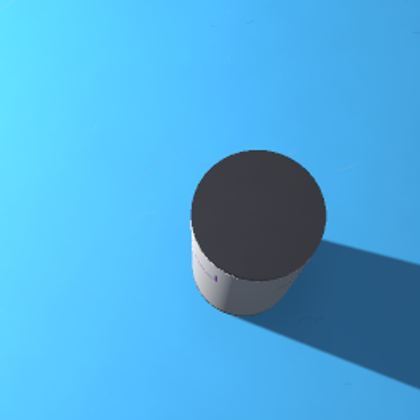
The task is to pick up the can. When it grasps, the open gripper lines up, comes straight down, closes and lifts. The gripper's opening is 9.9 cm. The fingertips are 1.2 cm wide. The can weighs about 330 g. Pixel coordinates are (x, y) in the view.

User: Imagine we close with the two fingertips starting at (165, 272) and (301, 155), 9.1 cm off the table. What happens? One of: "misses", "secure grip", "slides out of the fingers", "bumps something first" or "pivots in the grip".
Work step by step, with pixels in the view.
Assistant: Way in: clear.
The fingers overlap it by 3.1 cm from their tips.
Width at the pads: 6.2 cm
Once gripped, the pads press on it about 15° from head-on.
Weight: about 330 g
Center of mass: (249, 244), 1.4 cm horizontally from the middle of where it's gripped
The pads can hold that.
Answer: secure grip
